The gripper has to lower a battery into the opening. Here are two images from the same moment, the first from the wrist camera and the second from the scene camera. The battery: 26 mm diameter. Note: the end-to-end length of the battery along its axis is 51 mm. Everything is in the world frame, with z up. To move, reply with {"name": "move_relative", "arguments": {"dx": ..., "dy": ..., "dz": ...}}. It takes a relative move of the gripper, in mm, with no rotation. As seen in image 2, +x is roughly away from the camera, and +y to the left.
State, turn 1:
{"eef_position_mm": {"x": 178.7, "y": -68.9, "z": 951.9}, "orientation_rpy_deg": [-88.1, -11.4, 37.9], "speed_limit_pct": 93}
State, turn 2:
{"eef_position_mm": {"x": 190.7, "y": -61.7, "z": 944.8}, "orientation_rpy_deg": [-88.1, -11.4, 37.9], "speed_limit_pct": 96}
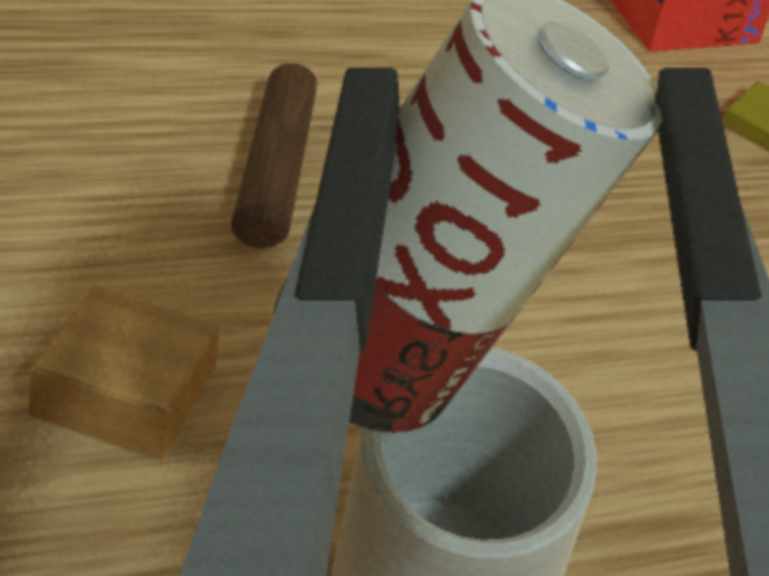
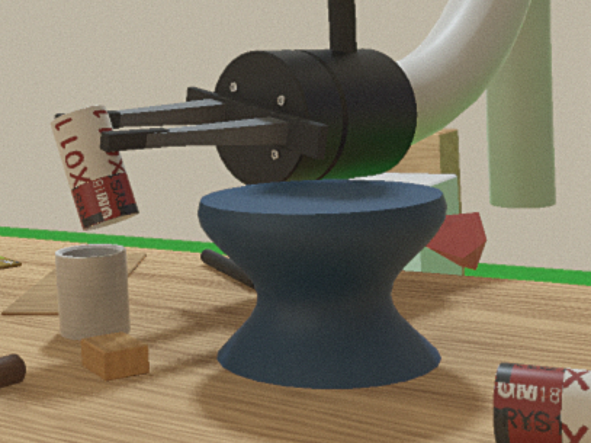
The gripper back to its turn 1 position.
{"name": "move_relative", "arguments": {"dx": -12.0, "dy": -7.2, "dz": 7.1}}
